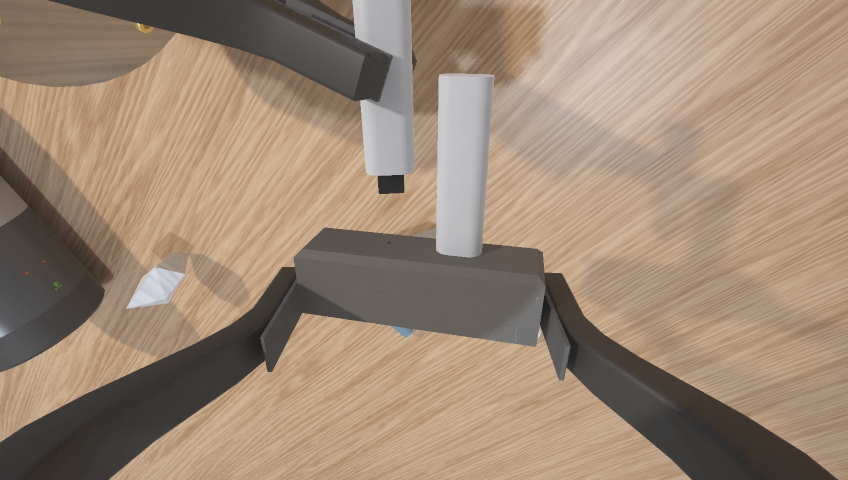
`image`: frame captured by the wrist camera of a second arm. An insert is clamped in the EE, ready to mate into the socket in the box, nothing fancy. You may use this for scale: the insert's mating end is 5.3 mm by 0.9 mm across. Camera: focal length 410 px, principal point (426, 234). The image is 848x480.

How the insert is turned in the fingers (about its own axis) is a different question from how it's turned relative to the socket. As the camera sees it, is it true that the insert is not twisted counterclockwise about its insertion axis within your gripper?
No

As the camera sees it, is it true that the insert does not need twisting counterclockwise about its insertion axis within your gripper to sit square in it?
Yes

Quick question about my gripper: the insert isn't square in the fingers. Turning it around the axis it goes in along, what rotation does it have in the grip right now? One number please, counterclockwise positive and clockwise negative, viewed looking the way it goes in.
26°

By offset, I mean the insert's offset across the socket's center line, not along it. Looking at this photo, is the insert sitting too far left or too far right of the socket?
It's sitting too far left.

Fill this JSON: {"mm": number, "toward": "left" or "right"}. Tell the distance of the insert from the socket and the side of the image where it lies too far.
{"mm": 1.4, "toward": "left"}

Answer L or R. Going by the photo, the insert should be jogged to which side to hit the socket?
R

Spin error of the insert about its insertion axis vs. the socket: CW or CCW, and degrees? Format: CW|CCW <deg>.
CCW 19

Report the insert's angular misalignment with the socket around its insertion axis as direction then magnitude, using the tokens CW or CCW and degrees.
CCW 19
